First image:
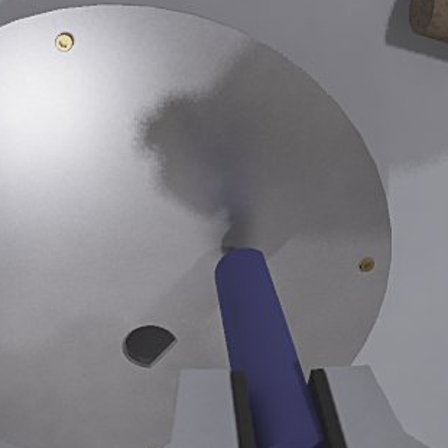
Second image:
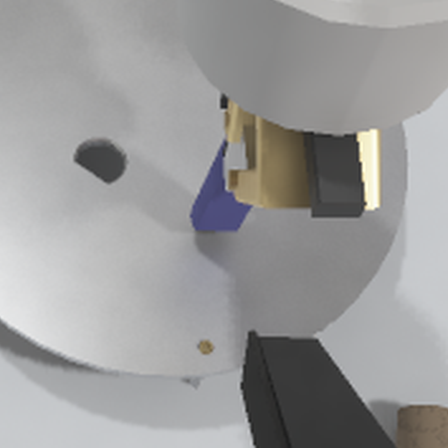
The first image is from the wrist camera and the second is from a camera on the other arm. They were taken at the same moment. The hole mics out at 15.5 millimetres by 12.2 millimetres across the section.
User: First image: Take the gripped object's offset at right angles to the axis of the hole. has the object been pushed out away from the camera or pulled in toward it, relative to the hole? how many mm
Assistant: pulled in toward the camera, 30.4 mm
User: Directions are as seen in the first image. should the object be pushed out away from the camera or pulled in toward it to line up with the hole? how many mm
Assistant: pushed out away from the camera, 30.4 mm
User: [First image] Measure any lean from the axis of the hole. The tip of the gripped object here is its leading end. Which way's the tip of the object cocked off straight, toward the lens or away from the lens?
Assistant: Away
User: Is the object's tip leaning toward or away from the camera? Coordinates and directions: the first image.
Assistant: It's leaning away from the camera.
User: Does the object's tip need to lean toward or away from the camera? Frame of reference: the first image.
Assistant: It needs to lean toward the camera.
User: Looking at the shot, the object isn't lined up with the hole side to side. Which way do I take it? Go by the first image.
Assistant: Left
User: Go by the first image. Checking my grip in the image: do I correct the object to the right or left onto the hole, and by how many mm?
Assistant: Left, 27.4 mm
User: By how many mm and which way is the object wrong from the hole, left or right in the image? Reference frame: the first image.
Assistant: 27.4 mm right
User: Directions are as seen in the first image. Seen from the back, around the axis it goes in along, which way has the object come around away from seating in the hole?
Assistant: Counterclockwise
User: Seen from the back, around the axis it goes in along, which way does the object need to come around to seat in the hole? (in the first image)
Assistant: Clockwise
